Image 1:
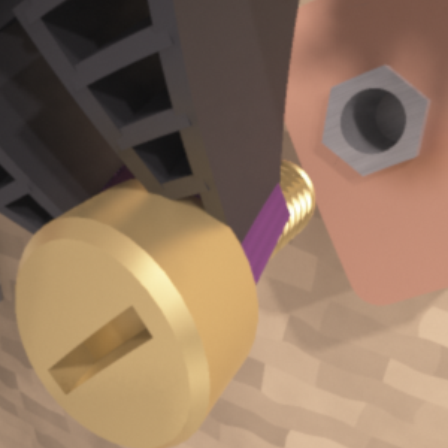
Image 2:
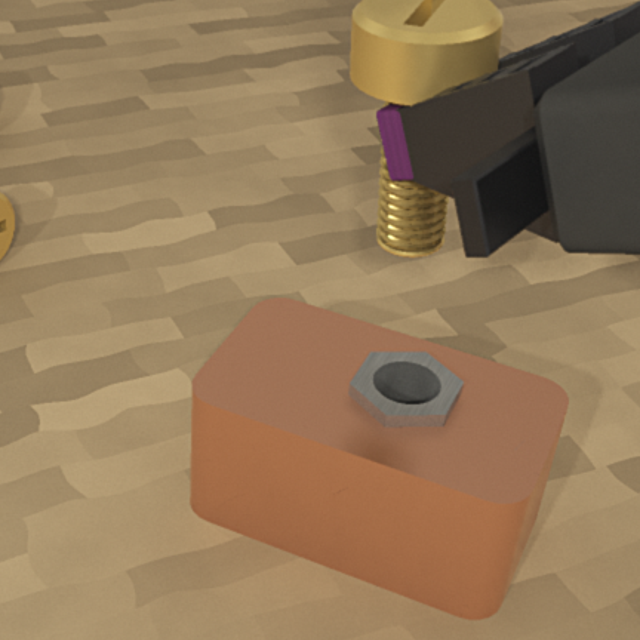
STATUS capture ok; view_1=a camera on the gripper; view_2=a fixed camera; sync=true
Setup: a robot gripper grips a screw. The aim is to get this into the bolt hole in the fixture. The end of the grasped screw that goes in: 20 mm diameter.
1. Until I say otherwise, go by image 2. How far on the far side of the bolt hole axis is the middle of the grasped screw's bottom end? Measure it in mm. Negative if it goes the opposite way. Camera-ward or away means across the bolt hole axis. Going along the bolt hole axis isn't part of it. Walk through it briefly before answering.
Image 2: tip at [410, 240], bolt hole at [407, 382]
Image 1: tip at [279, 197], bolt hole at [372, 121]
Let g be the gap along the axis, d the offset away from image 2's camera, and s the offset to the right in image 2
s ≈ -5.6 mm
In image 2 it looks 40.4 mm out along the axis: 0.79 g + 0.62 d + 0.01 s = 40.4
In image 1 it looks 25.2 mm out along the axis: 0.31 g + 0.87 d + 0.39 s = 25.2
Solving: g = 36.8 mm, d = 18.4 mm
=> 18.4
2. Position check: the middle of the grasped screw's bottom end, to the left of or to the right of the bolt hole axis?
Left
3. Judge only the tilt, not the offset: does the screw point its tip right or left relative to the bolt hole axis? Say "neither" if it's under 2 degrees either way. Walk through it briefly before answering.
Tip at [410, 240]
50 mm back along its center line: [422, 75]
If it were straight, that would be at [435, 77]
The difference has a component of 12.6 px left
At about 3.85 px/mm, that's 12.6 / 3.85 = 3.3 mm
Its rear end leans asin(3.3 / 50) = 4° that way, so its tip points right
=> Right
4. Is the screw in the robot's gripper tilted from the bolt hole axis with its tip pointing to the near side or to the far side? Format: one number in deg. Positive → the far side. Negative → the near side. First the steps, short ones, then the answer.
If it were straight, the screw would be seen about 59° from end-on
It's seen about 59° from end-on
Its rear end leans 59 - 59 = 0°
=> 0
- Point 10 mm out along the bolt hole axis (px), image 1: [361, 123]
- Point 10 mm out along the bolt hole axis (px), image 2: [411, 355]
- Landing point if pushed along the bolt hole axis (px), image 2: [394, 343]
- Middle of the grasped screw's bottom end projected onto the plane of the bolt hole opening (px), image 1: [335, 170]
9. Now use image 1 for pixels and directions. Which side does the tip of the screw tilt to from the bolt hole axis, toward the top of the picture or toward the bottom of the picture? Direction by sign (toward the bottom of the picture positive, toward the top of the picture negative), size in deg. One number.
-4
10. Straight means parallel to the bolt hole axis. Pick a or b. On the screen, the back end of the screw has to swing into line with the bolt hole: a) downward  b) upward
b
